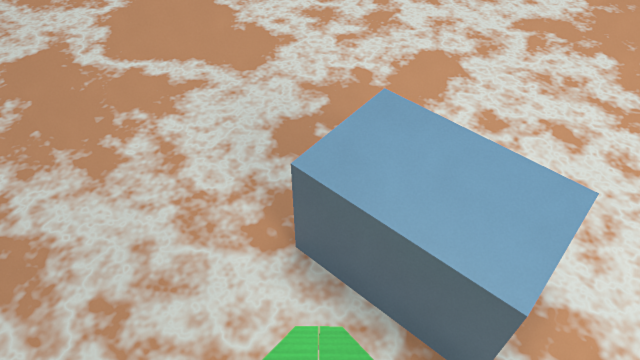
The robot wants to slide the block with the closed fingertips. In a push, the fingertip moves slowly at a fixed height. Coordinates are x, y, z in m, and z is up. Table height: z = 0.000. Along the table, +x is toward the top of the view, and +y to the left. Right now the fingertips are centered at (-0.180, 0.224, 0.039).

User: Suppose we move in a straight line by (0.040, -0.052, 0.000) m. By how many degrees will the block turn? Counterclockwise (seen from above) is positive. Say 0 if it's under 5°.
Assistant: 34
